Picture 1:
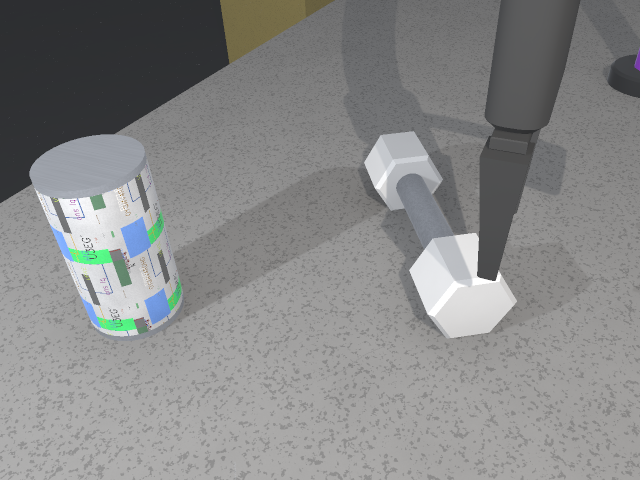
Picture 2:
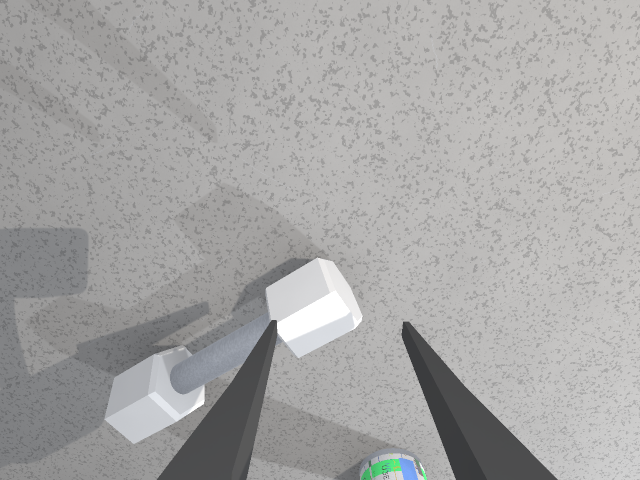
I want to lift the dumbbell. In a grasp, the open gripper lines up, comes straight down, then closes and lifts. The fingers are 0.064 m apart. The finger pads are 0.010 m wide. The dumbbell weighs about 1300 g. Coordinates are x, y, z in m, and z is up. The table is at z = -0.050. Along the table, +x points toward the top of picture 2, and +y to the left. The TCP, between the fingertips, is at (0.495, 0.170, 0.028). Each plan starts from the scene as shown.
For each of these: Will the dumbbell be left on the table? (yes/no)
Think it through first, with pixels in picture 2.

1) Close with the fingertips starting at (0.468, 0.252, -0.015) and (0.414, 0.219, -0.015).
Open fingertips: (215, 321) and (268, 383)
Their height above the table: 0.035 m
Way in: clear.
The fingers overlap it by 0.002 m from their tips.
They meet a corner or a slope.
That's too steep for friction to hold.
Answer: yes

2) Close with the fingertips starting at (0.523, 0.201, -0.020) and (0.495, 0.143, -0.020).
Open fingertips: (288, 245) and (375, 284)
Their height above the table: 0.030 m
Way in: clear.
The fingers overlap it by 0.009 m from their tips.
They only catch its edge, so the first finger pushes it aside.
Answer: yes
